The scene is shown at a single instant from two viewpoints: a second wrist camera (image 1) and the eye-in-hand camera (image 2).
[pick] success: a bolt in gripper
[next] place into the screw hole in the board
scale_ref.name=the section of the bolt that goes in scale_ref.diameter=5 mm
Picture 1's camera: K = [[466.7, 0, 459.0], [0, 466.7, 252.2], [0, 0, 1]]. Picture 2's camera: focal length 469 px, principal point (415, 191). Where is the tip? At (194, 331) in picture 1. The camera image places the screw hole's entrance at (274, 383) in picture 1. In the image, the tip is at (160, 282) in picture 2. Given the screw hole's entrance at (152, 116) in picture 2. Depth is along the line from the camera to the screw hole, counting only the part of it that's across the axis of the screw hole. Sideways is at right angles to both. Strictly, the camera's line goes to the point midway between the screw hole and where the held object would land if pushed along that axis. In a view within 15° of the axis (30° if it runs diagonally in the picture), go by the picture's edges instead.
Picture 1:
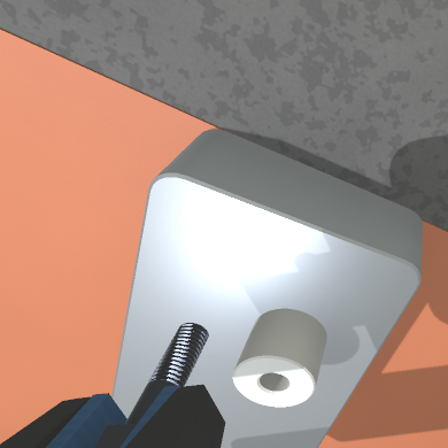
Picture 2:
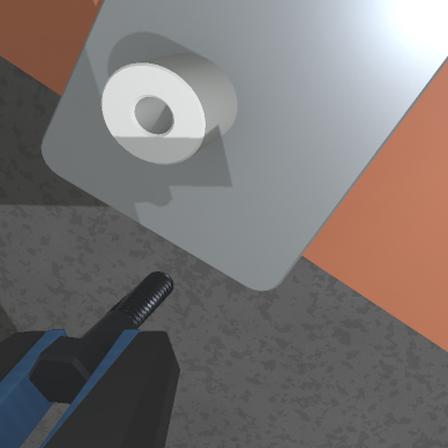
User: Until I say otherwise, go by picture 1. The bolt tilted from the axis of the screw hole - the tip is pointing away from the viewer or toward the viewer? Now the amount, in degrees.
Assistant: toward, 2°
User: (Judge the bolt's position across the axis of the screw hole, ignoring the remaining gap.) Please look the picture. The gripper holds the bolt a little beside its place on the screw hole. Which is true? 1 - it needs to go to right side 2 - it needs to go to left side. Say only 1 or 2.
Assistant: 1
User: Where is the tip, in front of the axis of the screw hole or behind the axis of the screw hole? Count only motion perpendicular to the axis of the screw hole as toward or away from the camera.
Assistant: in front
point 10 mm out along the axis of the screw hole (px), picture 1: (261, 423)
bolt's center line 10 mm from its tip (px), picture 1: (168, 379)
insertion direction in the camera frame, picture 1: [-0.05, -0.59, 0.81]
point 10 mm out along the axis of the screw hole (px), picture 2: (116, 132)
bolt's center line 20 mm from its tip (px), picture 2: (81, 361)
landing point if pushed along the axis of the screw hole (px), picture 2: (187, 254)
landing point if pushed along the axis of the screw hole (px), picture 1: (215, 294)
